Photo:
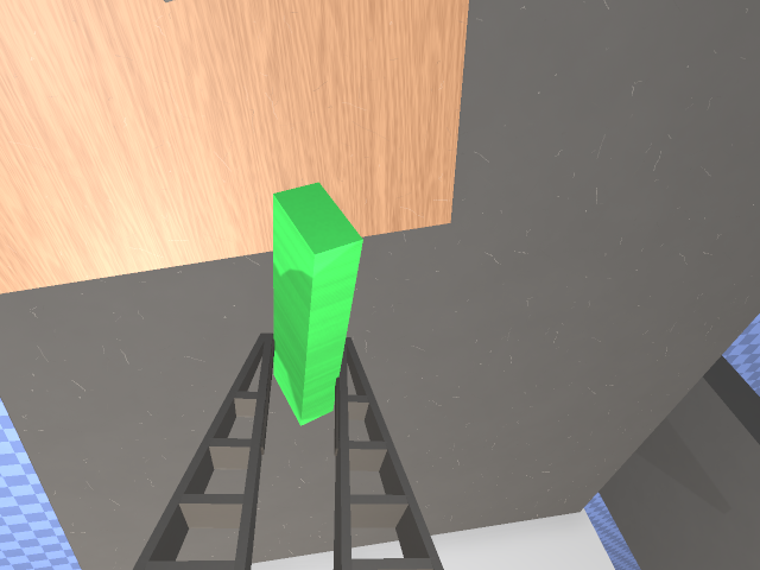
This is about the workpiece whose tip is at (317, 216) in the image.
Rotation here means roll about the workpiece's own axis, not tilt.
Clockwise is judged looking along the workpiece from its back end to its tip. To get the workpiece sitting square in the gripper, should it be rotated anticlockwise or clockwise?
anticlockwise
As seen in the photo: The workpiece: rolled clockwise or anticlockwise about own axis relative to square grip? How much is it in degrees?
29° anticlockwise
